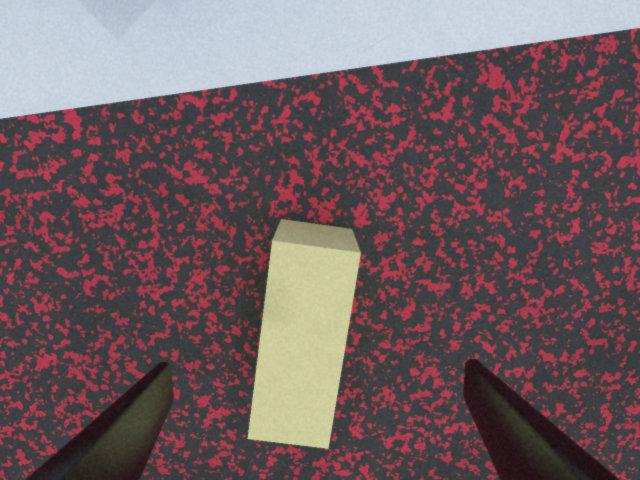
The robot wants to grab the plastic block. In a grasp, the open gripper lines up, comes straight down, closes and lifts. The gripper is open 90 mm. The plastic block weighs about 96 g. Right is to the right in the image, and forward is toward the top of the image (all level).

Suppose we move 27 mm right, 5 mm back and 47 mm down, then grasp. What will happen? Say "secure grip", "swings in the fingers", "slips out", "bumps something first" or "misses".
bumps something first

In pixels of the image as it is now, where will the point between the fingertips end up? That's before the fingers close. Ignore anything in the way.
(385, 333)

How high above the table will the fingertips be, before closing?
25 mm
